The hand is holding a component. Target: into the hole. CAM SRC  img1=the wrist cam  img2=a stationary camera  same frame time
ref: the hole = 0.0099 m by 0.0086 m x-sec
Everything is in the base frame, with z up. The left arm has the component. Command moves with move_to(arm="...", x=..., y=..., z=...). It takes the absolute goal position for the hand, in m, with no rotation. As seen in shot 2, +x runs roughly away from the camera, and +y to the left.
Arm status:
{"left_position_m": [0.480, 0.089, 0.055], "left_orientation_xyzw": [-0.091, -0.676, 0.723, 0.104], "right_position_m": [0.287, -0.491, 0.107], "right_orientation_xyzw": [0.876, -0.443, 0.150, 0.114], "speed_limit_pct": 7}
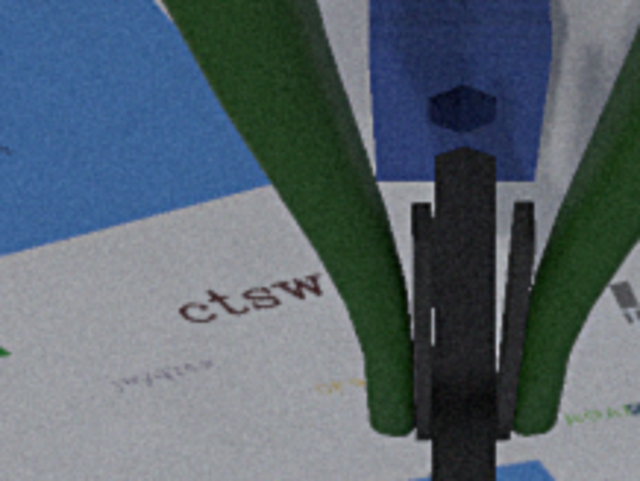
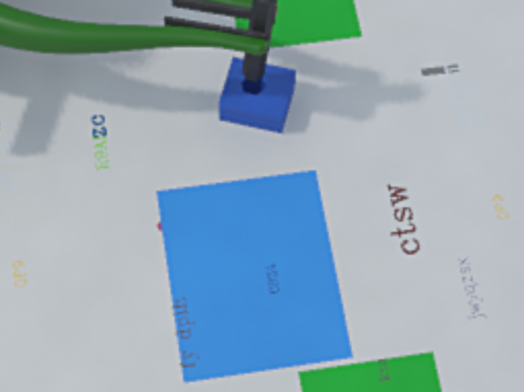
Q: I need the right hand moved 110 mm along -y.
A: move_to(arm="right", x=0.287, y=-0.601, z=0.107)
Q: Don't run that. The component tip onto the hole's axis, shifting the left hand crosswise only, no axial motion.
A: move_to(arm="left", x=0.480, y=0.089, z=0.055)
